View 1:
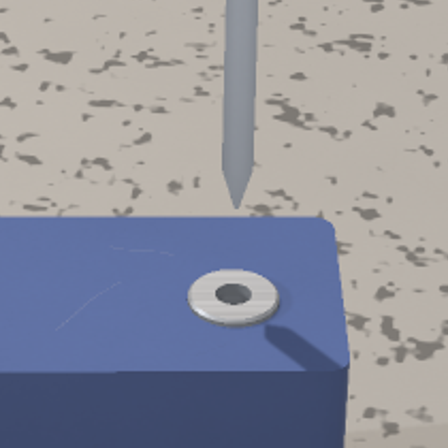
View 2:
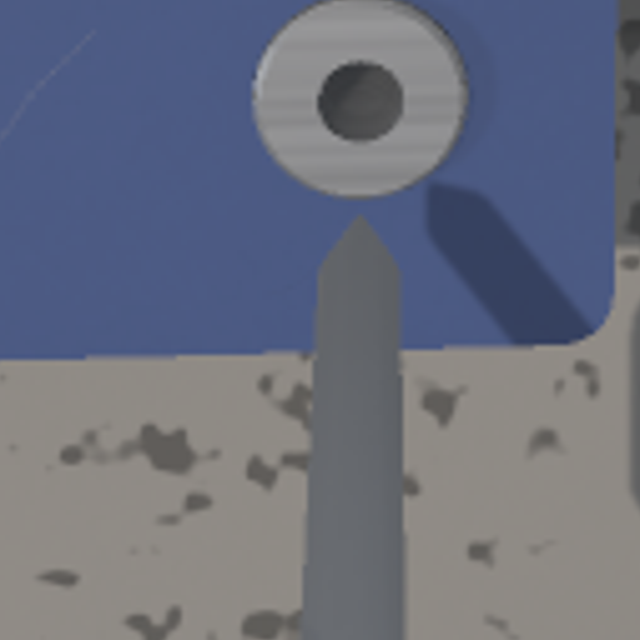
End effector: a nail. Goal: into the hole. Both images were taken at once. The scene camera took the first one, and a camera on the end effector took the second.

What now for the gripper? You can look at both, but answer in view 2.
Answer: It's lined up and straight, so guide it straight in.
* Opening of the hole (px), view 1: (233, 294)
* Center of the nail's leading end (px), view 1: (236, 208)
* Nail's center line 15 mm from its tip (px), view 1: (239, 107)
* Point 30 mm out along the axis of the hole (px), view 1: (240, 97)
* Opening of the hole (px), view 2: (360, 102)
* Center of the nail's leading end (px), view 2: (359, 221)
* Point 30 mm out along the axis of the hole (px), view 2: (360, 393)
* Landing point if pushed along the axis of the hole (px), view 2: (360, 105)
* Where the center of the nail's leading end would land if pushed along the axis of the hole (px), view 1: (233, 295)
